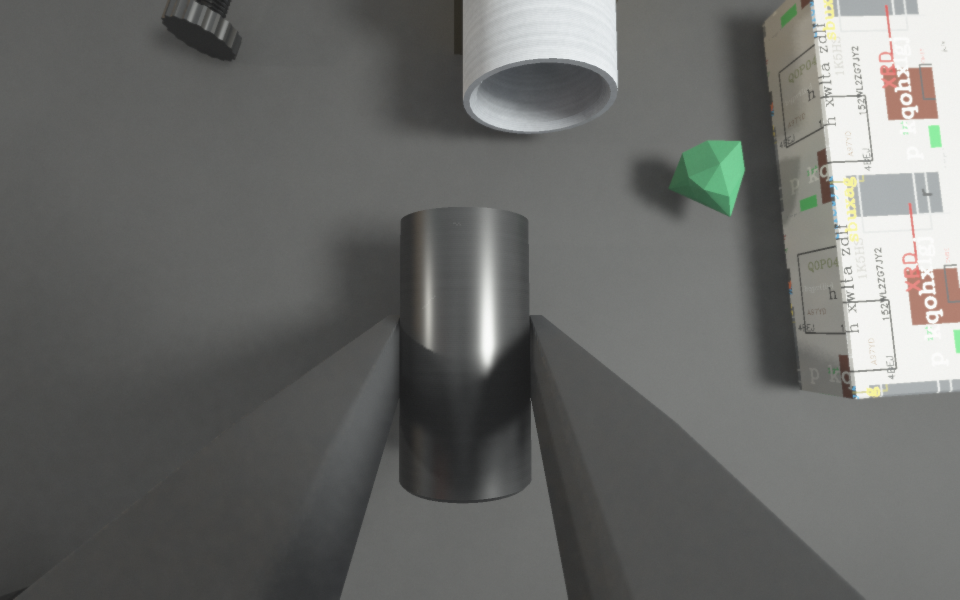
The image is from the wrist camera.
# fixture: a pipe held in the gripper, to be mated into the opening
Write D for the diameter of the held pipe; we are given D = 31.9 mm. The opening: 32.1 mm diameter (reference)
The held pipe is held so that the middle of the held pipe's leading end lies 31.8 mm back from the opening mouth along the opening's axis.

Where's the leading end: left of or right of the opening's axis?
Left
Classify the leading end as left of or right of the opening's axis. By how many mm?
19.1 mm left
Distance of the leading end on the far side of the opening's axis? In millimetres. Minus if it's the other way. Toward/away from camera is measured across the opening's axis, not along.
-2.0
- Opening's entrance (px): (538, 102)
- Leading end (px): (464, 223)
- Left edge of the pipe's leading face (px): (402, 224)
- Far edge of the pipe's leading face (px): (469, 236)
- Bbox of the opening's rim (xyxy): [476, 67, 602, 128]
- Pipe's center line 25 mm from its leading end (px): (465, 323)
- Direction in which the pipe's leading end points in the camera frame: [-0.01, -1.00, 0.07]
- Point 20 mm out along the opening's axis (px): (539, 178)
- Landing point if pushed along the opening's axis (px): (464, 100)
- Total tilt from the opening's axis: 0°
